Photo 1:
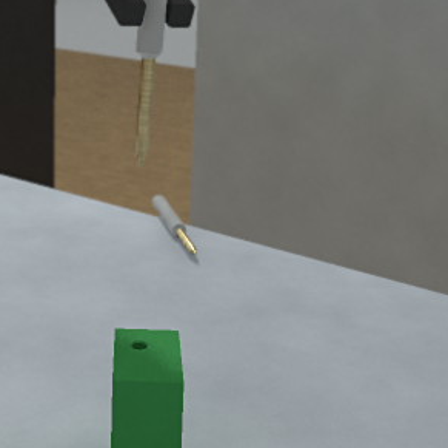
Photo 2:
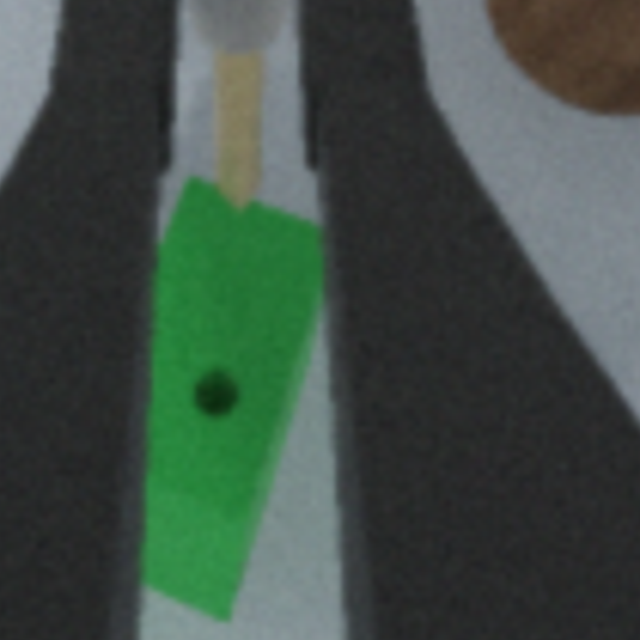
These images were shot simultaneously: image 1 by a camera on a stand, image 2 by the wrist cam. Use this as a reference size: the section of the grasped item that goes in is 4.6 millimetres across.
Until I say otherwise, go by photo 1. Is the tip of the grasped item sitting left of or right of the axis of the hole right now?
left
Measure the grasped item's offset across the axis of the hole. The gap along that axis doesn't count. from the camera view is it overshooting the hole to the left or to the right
to the left
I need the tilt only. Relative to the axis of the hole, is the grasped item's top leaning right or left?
right
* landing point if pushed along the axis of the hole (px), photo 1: (135, 340)
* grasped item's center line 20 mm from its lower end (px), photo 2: (238, 113)
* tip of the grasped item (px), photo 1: (140, 167)
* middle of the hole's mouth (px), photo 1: (139, 345)
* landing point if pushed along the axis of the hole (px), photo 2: (215, 423)
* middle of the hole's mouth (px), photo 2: (216, 391)
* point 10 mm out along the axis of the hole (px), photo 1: (139, 317)
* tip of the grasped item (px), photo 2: (239, 208)
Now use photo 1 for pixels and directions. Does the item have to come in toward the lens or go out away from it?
in
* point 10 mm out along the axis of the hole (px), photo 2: (219, 362)
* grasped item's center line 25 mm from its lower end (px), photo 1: (146, 93)
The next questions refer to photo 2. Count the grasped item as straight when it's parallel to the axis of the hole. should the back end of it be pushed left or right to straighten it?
right
